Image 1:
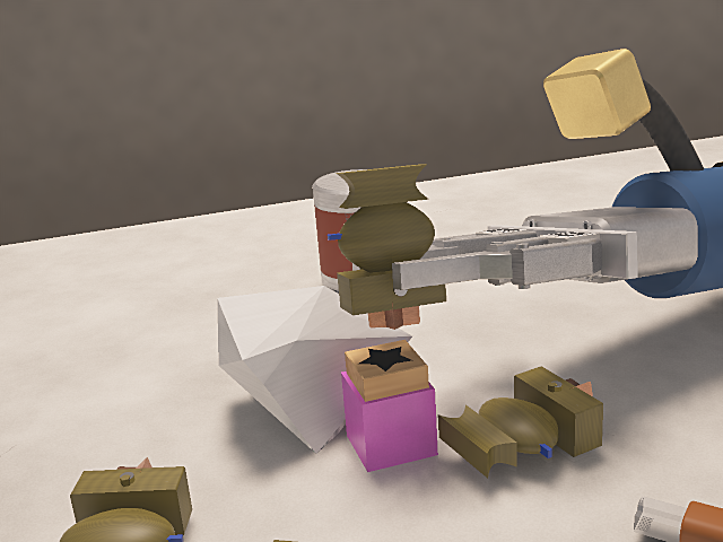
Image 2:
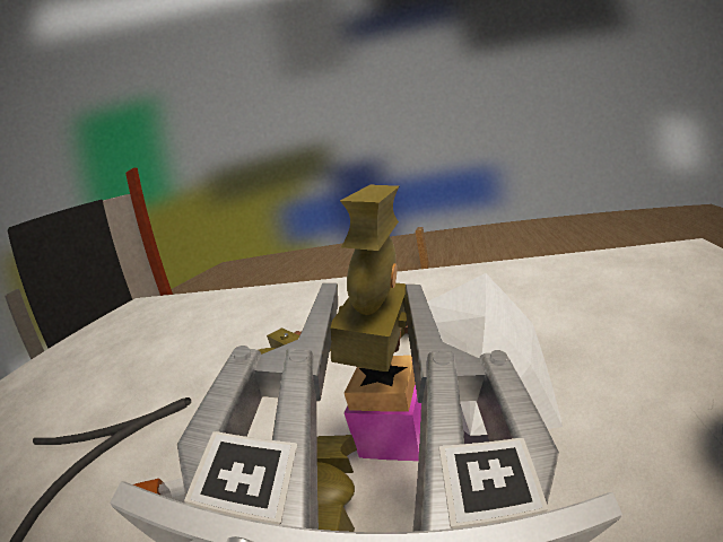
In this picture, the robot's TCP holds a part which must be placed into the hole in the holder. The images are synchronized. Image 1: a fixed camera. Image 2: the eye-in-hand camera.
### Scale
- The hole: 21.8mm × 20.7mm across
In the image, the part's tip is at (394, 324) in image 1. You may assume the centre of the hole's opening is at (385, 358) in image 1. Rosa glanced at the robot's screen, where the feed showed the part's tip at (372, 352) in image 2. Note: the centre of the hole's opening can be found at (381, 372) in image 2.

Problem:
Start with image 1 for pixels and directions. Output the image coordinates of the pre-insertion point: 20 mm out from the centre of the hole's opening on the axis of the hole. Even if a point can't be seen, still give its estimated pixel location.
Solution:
(382, 311)
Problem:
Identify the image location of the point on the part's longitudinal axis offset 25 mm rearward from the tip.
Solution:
(389, 260)
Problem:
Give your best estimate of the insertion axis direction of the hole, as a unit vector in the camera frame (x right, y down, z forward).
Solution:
[0.07, 0.93, 0.36]
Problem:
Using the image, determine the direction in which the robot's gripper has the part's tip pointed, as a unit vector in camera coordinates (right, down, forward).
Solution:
[0.09, 0.98, 0.15]
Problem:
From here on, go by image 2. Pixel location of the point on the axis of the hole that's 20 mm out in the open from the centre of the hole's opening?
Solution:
(371, 331)
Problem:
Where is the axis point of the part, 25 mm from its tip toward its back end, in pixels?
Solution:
(373, 294)
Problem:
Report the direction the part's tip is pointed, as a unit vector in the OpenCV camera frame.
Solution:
[0.01, 0.92, 0.39]
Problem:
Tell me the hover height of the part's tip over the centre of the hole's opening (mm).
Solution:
14
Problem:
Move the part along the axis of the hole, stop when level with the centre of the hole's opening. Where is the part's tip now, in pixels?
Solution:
(378, 379)
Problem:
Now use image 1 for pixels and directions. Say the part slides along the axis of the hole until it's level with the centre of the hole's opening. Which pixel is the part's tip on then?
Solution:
(396, 355)
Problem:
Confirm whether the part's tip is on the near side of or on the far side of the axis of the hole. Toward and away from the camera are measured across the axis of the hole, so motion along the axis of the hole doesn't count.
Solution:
Far side
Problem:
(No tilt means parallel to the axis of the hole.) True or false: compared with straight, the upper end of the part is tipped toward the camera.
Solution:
False
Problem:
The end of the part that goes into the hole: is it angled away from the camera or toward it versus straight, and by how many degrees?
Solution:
Toward the camera, 13°
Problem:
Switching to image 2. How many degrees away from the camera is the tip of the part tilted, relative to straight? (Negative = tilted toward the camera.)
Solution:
7°
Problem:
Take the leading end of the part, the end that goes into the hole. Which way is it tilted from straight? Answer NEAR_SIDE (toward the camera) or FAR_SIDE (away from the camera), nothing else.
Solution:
FAR_SIDE
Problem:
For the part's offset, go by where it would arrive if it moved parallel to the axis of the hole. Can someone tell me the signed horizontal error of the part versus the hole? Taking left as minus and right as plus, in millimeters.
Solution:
-2 mm
